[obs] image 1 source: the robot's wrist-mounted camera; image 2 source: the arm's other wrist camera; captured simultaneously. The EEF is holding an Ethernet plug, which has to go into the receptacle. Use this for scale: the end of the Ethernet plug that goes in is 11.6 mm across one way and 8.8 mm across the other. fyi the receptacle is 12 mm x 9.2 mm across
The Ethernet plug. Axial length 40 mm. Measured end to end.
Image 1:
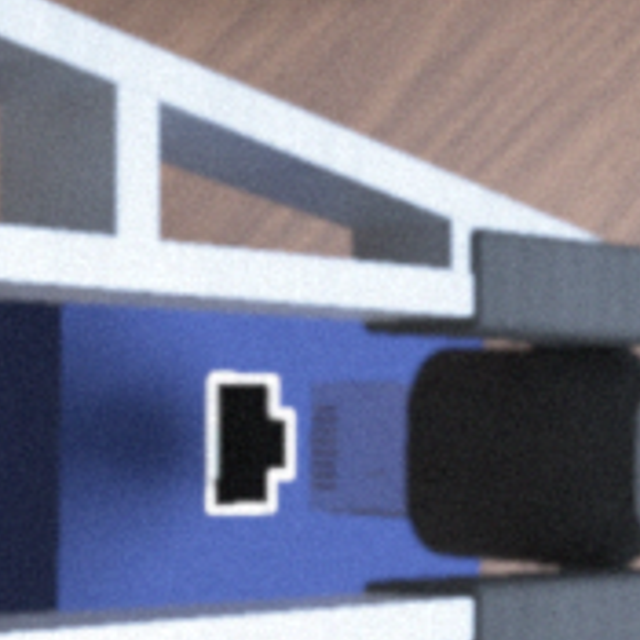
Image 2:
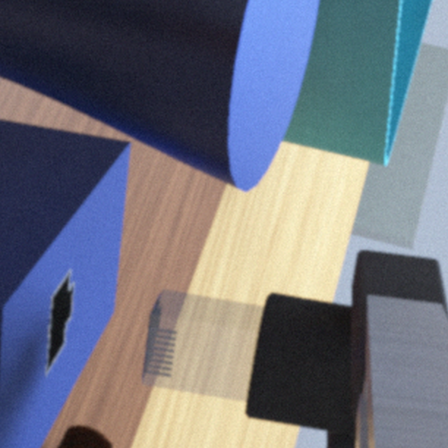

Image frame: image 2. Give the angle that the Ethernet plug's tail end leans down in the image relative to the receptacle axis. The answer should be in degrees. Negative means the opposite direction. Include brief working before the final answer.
Tip at [151, 336]
20 mm back along its center line: [290, 359]
If it were straight, that would be at [290, 358]
The difference has a component of 1.4 px down in the image
At about 7.32 px/mm, that's 1.4 / 7.32 = 0.2 mm
Its tail end leans asin(0.2 / 20) = 1° that way, so its tip points up in the image
Final answer: 1
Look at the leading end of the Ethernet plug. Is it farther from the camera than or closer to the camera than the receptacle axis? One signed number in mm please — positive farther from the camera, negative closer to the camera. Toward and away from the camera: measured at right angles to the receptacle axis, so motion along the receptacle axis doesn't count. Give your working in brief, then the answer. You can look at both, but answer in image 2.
Image 2: tip at [151, 336], receptacle at [58, 321]
Image 1: tip at [335, 446], receptacle at [242, 443]
Let g be the gap along the axis, d the offset away from image 2's camera, and s the offset downward in image 2
s ≈ 0.0 mm
In image 2 it looks 12.7 mm out along the axis: 0.97 g + 0.24 d = 12.7
In image 1 it looks 0.0 mm across the axis (down is positive): 0.56 d + 0.83 s = 0.0
Solving: g = 13.1 mm, d = 0.0 mm
Final answer: 0.0
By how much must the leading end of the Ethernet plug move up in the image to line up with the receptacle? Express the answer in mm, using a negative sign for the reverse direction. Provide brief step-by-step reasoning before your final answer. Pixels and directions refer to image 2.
Tip at [151, 336], receptacle at [58, 321]
Gap along the axis ≈ 13.1 mm
Pushed straight in, it lands at [58, 321]
Its miss has a component of 0.3 px up in the image
Scale that way ≈ 7.46 px/mm
Offset = 0.3 / 7.46 = 0.0 mm
Final answer: 0.0
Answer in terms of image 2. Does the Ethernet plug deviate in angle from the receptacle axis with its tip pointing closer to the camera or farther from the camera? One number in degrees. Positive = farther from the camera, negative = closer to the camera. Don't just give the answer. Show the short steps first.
If it were straight, the Ethernet plug would be seen about 82° from end-on
It's seen about 81° from end-on
Its tail end leans 82 - 81 = 1° closer to the camera, so its tip points farther from the camera
Final answer: 1
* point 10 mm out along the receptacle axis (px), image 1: [312, 446]
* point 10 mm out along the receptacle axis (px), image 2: [129, 332]
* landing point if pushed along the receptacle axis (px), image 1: [243, 443]
